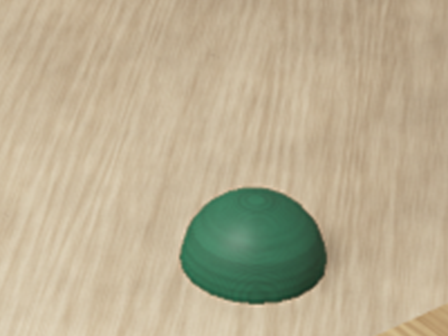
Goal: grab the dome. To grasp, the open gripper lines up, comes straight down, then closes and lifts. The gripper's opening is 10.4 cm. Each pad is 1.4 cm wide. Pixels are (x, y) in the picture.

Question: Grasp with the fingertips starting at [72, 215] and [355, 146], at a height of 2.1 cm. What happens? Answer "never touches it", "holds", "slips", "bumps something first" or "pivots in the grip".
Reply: never touches it
